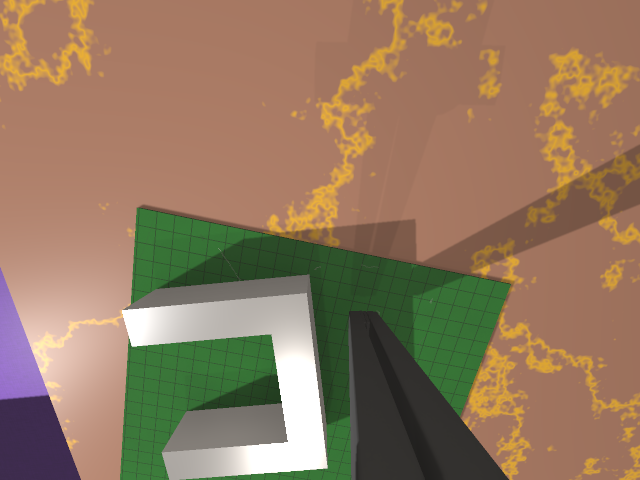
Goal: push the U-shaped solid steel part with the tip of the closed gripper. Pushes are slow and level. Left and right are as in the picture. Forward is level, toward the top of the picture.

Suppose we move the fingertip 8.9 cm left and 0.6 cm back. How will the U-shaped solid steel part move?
It slides, and turns counterclockwise by about 35° (seen from above).

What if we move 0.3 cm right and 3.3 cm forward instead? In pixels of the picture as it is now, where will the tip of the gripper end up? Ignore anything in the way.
[368, 269]

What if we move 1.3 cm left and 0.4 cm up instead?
[342, 321]

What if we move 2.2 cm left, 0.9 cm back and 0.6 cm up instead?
[328, 336]
